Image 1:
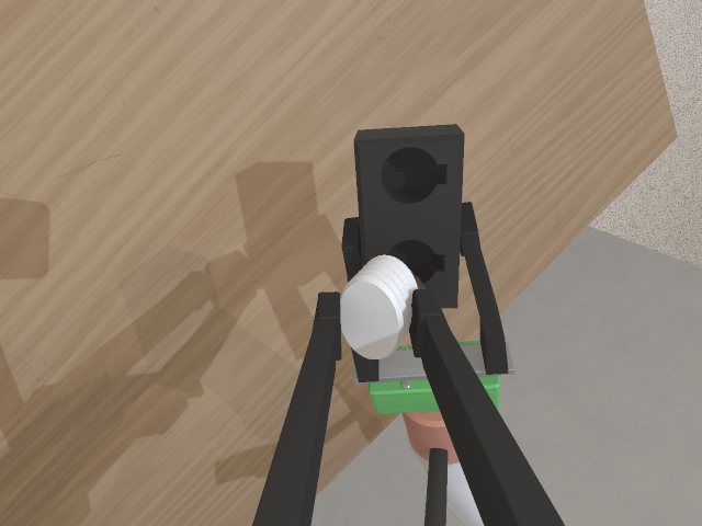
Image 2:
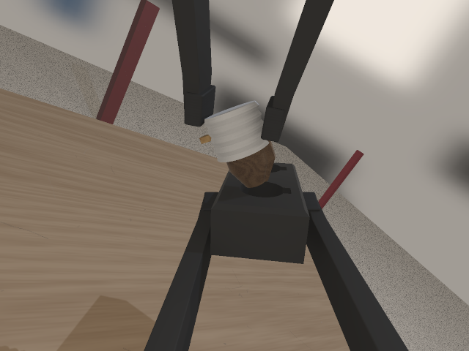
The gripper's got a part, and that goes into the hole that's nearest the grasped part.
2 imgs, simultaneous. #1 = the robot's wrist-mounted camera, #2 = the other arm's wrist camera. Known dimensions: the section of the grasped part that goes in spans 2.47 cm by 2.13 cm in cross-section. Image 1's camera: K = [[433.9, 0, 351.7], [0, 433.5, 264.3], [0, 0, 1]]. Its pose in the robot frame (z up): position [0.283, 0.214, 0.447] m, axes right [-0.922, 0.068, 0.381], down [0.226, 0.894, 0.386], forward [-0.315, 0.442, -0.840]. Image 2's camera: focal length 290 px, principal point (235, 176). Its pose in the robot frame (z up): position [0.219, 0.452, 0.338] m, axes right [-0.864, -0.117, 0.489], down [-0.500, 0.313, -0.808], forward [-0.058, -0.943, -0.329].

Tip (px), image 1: (403, 276)
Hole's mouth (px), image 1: (410, 263)
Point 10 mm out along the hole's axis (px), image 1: (411, 274)
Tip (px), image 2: (255, 183)
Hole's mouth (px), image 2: (261, 188)
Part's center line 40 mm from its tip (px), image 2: (230, 109)
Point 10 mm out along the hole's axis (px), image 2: (263, 171)
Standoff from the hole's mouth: 4.2 mm
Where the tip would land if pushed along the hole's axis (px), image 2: (255, 190)
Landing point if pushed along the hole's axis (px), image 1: (403, 272)

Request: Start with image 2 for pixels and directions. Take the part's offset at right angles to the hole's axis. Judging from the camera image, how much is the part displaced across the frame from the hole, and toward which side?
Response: 3.5 mm toward the left

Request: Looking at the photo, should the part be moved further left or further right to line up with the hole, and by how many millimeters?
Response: Further right, 3.5 mm

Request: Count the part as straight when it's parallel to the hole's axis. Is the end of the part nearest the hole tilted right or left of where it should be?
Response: right

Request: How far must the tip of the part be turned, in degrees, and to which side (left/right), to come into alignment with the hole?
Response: 21 degrees, left

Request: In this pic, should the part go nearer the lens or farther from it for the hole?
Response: Farther

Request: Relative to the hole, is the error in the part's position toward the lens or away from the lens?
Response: Toward the lens

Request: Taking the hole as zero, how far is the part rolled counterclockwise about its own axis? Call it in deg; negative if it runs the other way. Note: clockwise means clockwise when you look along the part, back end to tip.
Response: -4

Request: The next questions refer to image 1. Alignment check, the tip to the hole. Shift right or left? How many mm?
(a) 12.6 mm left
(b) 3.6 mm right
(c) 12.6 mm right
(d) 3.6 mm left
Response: b

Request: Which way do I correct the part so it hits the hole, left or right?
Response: right
